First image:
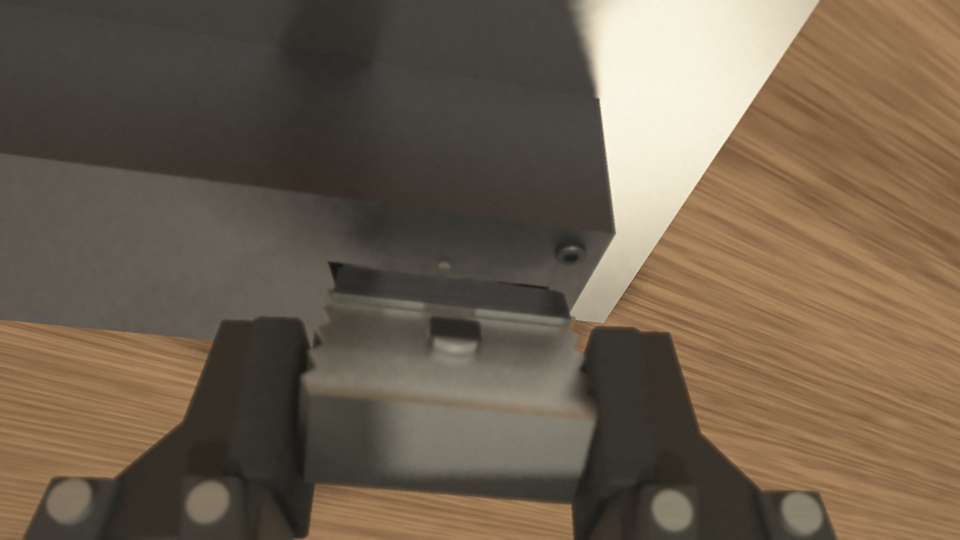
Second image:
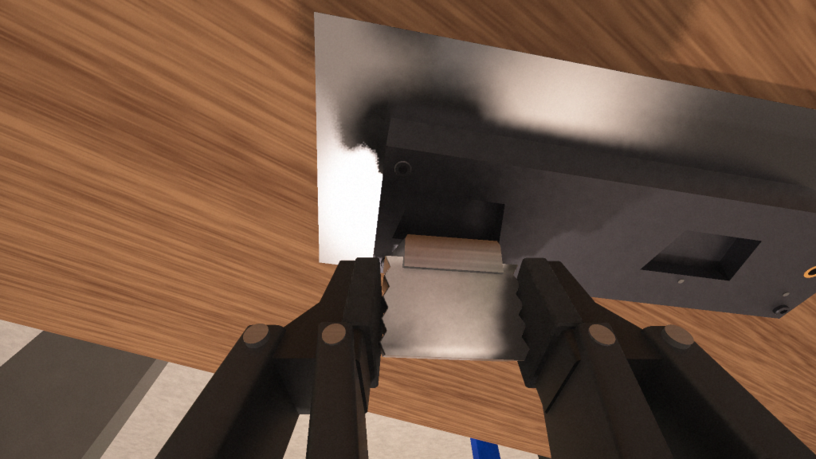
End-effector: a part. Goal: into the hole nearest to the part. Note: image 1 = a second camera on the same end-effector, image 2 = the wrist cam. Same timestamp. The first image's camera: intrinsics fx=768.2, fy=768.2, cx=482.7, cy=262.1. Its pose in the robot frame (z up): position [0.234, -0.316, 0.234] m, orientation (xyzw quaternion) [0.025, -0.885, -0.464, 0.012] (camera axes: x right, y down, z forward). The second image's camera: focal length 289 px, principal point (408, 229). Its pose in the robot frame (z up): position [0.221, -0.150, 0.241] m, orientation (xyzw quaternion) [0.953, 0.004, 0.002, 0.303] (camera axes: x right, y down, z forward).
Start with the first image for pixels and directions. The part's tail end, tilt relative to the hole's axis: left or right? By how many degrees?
1.2° right
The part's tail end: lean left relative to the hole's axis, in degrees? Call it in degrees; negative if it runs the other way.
-1.2
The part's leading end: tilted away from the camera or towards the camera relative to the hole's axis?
away
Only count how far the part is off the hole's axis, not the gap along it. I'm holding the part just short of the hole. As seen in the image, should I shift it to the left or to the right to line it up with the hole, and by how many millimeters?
To the left, 2.3 mm
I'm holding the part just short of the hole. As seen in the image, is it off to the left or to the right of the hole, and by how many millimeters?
To the right, 2.3 mm
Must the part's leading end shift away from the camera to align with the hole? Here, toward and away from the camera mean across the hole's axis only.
yes
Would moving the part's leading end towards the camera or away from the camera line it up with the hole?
away
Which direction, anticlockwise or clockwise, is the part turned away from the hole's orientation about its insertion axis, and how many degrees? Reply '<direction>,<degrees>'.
anticlockwise,2.0
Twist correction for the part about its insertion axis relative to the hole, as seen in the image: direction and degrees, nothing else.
clockwise 2.0°
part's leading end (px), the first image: (445, 322)
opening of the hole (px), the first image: (432, 303)
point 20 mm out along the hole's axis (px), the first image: (428, 410)
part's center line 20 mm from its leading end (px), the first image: (447, 396)
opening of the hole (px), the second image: (452, 222)
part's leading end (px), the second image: (446, 248)
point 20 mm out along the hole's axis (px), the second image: (462, 264)
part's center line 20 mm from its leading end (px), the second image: (448, 313)
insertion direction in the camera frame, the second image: [0.00, -0.58, 0.82]
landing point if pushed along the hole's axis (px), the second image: (444, 235)
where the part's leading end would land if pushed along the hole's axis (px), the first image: (447, 287)
